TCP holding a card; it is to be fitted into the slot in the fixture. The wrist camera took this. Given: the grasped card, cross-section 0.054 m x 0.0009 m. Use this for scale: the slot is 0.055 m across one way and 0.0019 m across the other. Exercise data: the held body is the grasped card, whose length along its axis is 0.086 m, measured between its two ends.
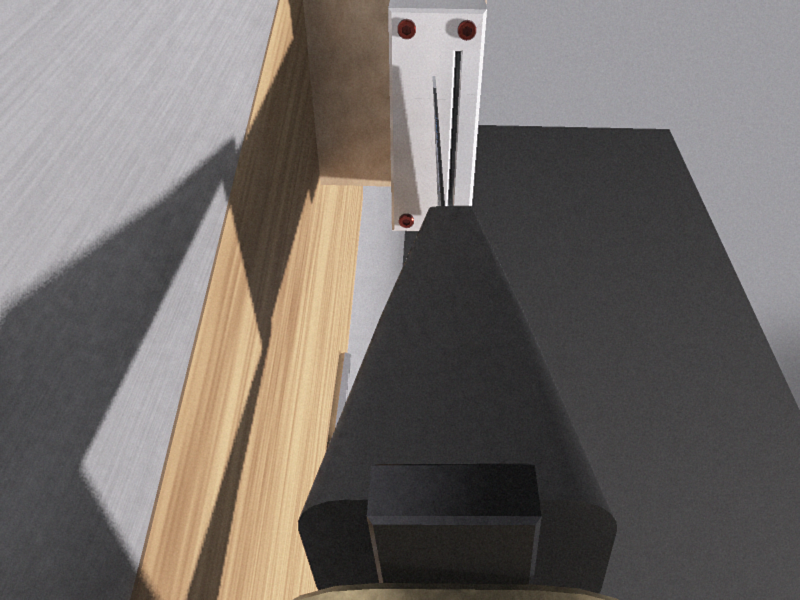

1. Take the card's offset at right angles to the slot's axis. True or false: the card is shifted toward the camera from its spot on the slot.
False
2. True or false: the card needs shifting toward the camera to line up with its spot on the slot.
True
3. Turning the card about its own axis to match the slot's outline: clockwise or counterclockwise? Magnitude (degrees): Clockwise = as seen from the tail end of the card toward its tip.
clockwise, 4°
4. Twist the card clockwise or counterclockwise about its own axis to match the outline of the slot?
clockwise
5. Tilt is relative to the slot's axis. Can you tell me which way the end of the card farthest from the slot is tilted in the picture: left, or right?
Right
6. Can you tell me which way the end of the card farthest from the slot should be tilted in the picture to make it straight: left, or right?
Left
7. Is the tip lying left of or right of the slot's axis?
left
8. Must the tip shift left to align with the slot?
no
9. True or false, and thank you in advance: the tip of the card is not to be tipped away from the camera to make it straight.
False
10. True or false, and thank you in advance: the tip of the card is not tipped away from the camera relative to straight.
True
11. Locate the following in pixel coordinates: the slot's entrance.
(453, 135)
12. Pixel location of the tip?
(437, 154)
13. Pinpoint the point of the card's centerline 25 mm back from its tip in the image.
(439, 196)
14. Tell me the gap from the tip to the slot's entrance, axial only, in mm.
4 mm
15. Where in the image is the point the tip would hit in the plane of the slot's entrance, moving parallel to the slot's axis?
(437, 149)
